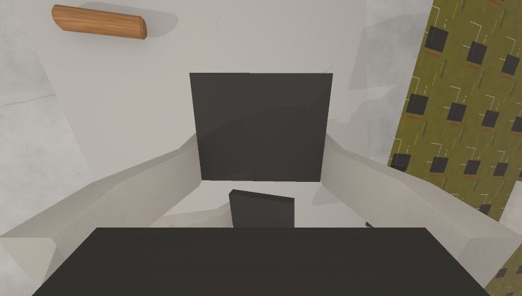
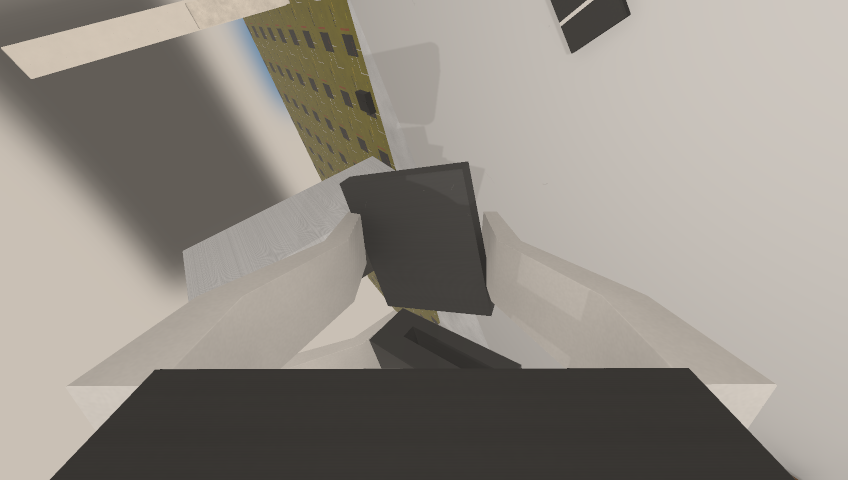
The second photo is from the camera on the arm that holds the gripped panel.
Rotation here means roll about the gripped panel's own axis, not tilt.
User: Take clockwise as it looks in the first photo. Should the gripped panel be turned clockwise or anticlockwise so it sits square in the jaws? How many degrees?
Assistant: Clockwise, 23 deg
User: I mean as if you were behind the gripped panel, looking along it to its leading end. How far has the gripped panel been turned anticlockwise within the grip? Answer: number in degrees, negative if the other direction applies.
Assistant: -23
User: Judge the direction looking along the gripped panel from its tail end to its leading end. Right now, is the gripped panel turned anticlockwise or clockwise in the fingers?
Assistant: Clockwise
